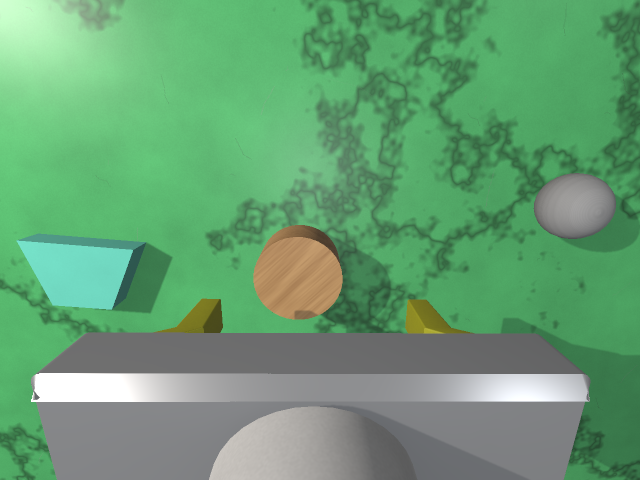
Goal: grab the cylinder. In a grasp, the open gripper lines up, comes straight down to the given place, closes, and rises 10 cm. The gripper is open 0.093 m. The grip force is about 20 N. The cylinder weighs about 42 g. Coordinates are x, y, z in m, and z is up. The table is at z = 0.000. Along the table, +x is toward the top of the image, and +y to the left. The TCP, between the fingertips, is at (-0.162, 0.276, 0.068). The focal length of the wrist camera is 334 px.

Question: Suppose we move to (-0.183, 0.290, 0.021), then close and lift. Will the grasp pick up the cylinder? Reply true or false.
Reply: false
